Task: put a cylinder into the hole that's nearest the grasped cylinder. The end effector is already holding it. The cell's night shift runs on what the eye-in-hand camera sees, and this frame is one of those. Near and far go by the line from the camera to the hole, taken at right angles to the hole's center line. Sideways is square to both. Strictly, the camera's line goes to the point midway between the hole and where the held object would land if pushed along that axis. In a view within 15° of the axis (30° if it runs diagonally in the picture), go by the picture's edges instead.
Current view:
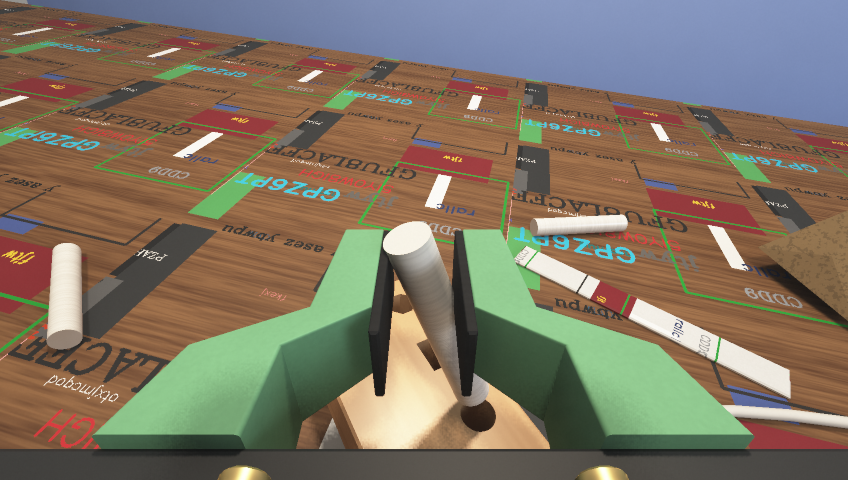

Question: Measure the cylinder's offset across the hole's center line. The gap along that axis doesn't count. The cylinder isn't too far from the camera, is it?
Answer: Yes, it is.
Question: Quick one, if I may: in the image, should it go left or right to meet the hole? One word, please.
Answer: right
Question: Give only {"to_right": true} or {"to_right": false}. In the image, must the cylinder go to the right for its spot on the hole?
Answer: {"to_right": true}
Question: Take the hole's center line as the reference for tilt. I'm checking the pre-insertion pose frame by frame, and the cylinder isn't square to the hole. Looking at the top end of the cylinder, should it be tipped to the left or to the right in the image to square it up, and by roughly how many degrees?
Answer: To the right, about 20.3°
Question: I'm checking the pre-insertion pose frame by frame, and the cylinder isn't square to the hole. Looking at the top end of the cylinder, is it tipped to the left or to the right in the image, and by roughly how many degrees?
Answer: To the left, about 20.3°
